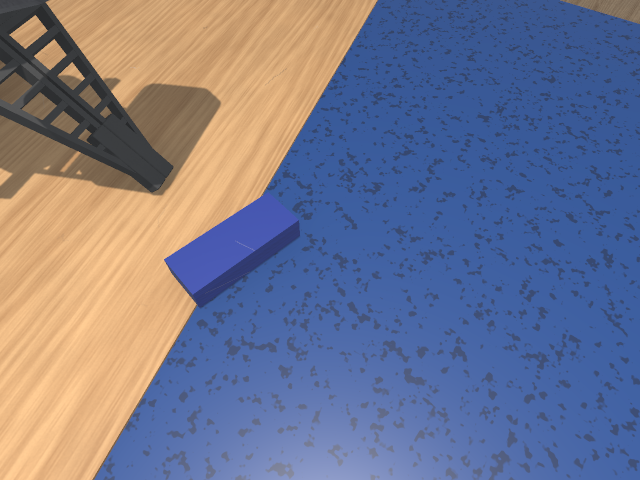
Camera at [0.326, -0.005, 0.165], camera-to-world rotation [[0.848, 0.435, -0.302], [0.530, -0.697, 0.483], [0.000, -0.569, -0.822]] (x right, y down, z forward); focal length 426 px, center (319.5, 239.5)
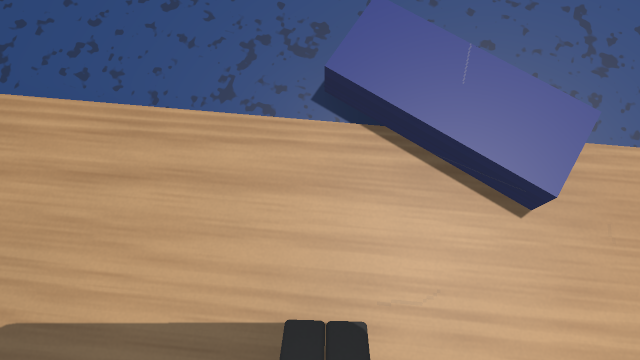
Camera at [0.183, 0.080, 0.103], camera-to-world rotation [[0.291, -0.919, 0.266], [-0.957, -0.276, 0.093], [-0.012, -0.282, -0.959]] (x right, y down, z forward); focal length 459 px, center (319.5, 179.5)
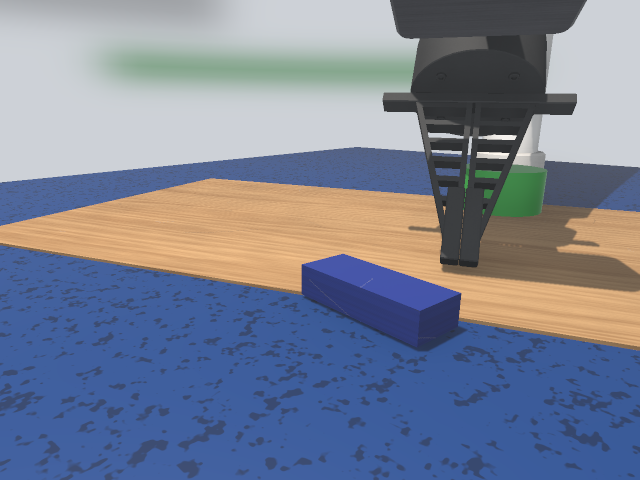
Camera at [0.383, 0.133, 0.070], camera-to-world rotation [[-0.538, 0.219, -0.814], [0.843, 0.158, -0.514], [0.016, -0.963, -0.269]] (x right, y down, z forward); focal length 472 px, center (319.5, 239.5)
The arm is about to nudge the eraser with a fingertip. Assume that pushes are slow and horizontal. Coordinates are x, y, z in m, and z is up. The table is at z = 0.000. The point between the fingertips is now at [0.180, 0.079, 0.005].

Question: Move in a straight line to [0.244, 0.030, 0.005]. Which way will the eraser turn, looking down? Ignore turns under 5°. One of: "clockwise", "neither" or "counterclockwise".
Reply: counterclockwise

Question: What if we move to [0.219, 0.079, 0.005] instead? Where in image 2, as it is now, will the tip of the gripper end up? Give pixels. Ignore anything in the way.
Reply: [375, 160]

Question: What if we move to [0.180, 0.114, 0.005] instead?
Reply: [166, 283]

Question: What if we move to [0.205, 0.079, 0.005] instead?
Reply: [359, 216]
